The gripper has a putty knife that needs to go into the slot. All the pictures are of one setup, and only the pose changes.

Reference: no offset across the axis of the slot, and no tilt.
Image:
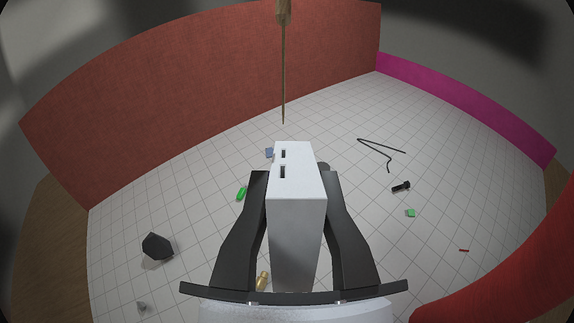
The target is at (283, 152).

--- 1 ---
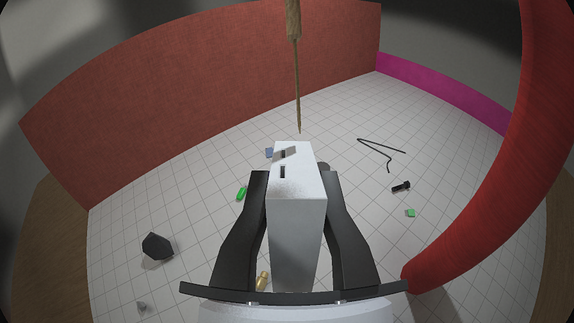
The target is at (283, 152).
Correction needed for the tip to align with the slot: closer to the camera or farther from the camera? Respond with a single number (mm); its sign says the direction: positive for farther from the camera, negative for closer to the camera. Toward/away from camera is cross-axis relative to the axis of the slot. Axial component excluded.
-11

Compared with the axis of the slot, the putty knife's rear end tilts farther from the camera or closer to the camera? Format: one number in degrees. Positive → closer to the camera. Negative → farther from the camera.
-1
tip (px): (299, 131)
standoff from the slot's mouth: 11 mm

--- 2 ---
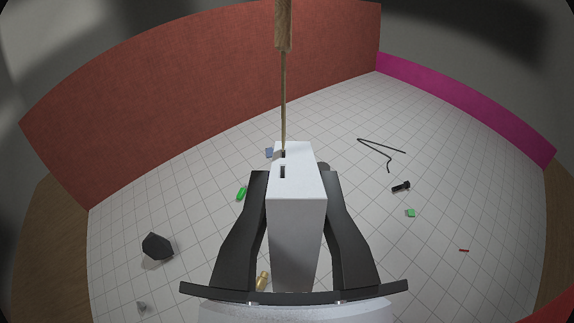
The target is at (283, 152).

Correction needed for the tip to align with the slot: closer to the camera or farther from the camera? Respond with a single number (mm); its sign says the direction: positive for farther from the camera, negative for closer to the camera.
-2

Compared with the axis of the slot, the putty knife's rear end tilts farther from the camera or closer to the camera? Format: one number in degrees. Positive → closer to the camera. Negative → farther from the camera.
1
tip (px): (283, 148)
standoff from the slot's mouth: 2 mm

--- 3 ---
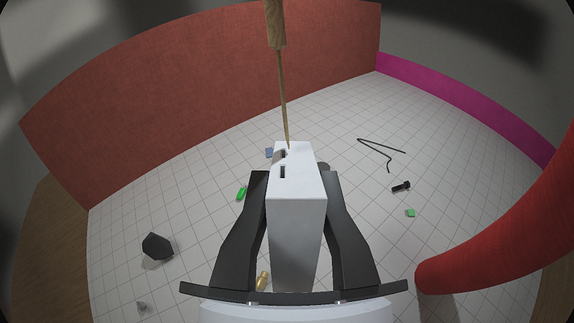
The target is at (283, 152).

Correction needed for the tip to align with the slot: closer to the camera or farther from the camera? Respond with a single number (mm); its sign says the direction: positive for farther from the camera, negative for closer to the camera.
-4

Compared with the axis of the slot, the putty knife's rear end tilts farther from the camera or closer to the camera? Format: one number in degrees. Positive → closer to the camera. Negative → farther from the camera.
11
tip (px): (287, 143)
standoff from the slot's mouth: 5 mm

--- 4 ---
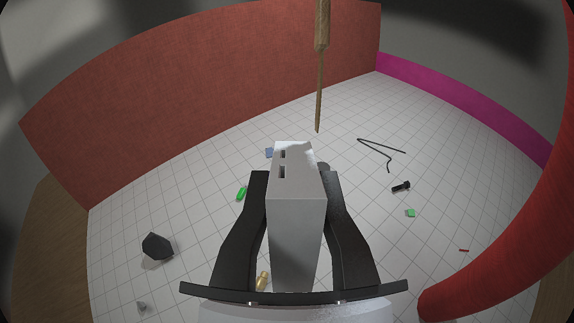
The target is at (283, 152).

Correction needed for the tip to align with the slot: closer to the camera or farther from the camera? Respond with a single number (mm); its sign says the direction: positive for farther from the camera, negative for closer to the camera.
-25

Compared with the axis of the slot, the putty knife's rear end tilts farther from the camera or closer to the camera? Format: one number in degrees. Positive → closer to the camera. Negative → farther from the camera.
-5
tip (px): (316, 131)
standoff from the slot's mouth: 8 mm

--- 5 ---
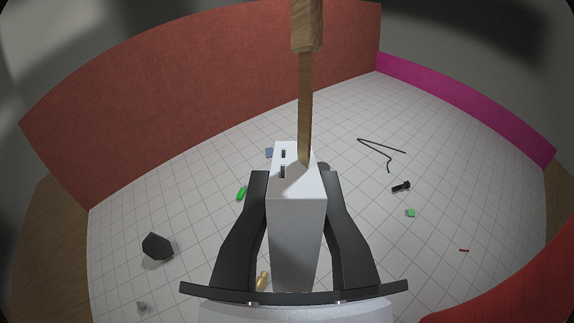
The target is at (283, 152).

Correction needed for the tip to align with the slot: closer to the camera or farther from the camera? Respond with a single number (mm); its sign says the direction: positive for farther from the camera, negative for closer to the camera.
17

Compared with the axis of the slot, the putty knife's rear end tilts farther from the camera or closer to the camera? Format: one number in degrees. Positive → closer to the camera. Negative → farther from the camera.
0
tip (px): (302, 163)
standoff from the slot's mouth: 0 mm
